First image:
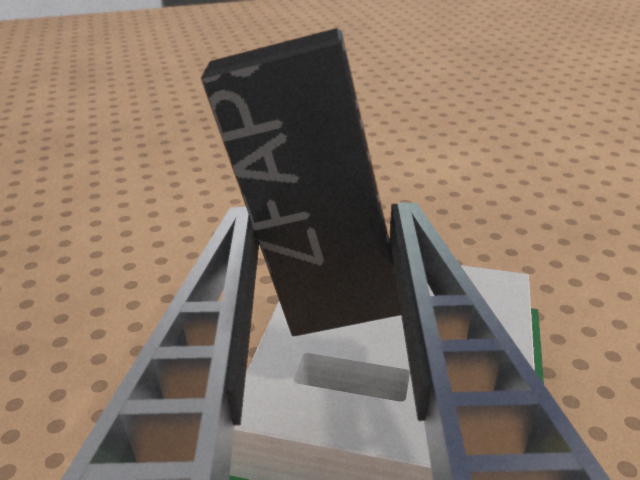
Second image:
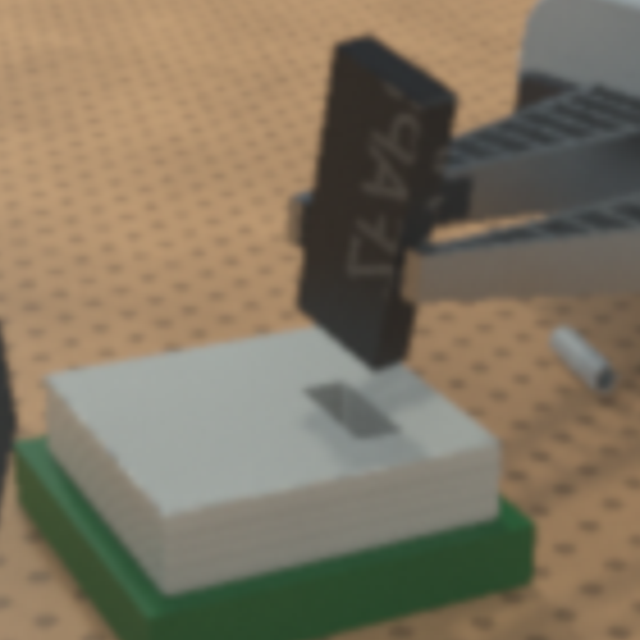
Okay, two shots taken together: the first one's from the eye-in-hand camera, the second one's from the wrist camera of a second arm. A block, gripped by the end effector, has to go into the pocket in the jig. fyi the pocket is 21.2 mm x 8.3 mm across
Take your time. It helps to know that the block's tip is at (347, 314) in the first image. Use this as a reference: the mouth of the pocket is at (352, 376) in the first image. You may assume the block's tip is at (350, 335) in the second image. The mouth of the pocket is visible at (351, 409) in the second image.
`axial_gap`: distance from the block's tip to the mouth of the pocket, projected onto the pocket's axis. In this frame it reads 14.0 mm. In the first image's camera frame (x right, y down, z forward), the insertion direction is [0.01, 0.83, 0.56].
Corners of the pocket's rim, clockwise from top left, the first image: (303, 352), (410, 369), (405, 402), (292, 382)
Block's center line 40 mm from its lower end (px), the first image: (287, 105)
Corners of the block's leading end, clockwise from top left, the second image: (297, 310), (327, 299), (404, 361), (374, 373)
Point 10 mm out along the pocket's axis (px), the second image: (352, 353)
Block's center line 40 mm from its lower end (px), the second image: (387, 117)
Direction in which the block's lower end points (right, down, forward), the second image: [-0.14, 0.78, 0.61]
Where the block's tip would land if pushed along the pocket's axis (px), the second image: (348, 414)
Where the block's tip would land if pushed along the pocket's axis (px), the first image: (346, 370)
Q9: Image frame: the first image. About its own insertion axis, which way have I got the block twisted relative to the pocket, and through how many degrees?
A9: Counterclockwise, through 14 degrees.
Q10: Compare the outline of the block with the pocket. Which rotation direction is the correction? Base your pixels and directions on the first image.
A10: Clockwise
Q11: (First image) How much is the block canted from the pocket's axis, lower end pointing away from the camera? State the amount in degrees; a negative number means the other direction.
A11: -2
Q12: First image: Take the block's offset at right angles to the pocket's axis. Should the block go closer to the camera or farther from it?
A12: Closer
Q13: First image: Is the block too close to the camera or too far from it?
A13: Too far
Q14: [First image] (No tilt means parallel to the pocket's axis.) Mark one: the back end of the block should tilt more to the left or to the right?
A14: right
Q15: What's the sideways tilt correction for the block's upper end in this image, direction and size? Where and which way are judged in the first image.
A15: Right, 14°
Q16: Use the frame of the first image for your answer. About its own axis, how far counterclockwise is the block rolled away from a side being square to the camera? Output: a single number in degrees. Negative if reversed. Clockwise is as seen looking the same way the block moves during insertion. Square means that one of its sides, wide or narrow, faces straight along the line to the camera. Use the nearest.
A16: -8
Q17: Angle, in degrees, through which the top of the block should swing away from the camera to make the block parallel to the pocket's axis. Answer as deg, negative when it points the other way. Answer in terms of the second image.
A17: +13
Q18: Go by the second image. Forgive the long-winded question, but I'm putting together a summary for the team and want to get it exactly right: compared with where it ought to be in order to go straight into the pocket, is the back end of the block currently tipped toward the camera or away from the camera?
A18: Toward
